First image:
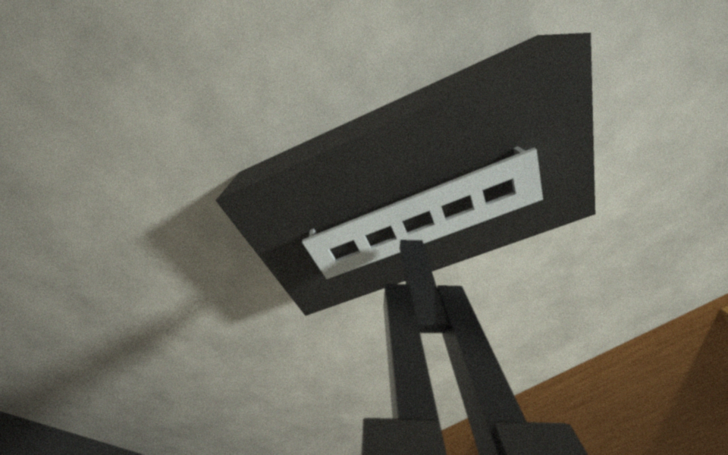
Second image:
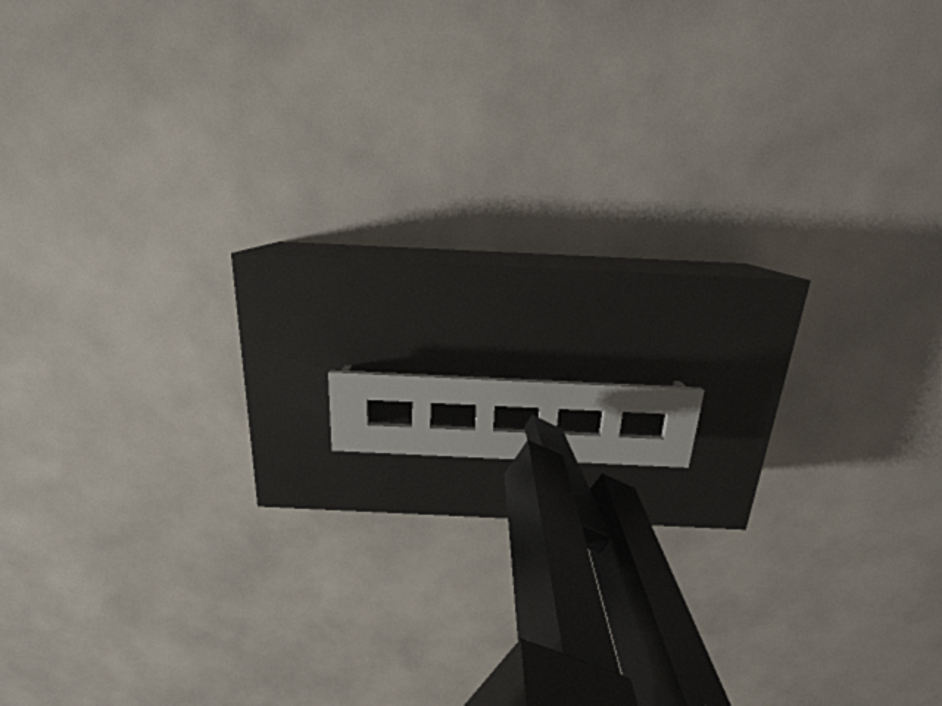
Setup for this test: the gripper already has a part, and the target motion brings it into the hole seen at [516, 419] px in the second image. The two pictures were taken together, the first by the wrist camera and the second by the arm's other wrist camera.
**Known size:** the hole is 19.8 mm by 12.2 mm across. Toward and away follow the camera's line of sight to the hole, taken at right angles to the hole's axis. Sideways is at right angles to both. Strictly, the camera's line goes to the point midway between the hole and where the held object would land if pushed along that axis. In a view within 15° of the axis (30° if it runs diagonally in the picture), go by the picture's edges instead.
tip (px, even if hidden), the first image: (410, 243)
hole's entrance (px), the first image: (418, 223)
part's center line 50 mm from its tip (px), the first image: (425, 302)
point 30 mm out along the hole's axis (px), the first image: (429, 249)
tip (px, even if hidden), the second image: (543, 427)
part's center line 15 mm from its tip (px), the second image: (549, 446)
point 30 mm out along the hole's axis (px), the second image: (522, 454)
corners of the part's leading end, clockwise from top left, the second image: (532, 415), (560, 428), (553, 440), (525, 426)
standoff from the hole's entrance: 13.9 mm
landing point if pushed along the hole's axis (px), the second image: (539, 413)
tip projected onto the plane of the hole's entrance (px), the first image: (406, 232)
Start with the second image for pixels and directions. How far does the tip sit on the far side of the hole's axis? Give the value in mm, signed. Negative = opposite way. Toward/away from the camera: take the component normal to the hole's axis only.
-0.9
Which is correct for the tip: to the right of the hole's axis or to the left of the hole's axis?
right
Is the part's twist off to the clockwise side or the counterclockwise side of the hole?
clockwise
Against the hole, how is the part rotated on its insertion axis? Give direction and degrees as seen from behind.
Clockwise 25°
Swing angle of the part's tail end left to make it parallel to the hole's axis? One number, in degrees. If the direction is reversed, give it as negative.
3
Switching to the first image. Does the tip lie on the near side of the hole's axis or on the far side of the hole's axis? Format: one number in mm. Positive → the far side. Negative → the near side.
3.9
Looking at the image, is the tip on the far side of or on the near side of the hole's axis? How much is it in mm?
far side, 3.9 mm
